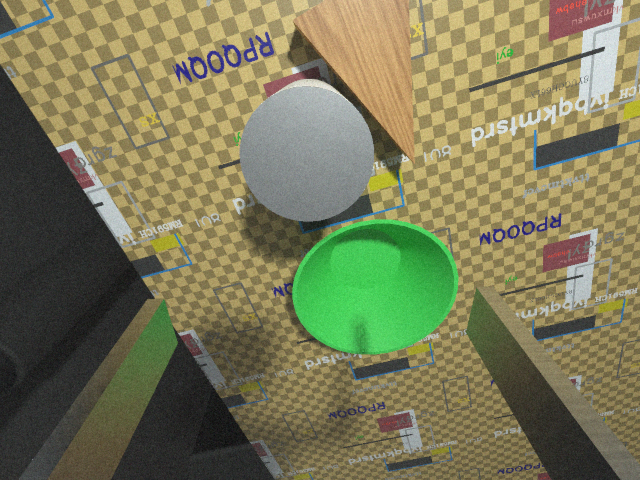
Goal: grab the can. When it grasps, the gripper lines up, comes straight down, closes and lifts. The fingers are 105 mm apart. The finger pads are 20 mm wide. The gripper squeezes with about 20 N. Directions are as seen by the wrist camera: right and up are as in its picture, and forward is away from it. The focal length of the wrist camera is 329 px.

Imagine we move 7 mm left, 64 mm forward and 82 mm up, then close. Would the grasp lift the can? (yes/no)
yes

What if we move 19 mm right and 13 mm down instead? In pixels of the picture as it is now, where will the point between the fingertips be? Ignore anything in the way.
[373, 349]

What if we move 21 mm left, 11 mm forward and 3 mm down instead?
[267, 314]
